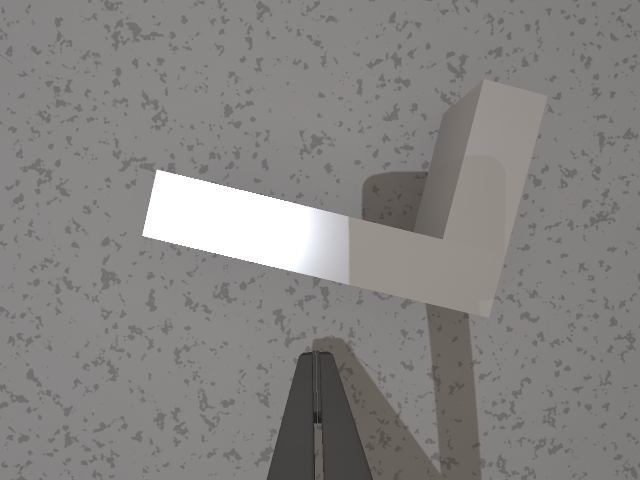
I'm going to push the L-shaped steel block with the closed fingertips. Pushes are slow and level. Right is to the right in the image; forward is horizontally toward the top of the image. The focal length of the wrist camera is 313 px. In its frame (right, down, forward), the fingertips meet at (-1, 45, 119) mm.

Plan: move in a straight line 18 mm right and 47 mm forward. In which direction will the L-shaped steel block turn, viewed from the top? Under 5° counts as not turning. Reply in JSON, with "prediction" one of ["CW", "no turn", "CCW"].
{"prediction": "no turn"}
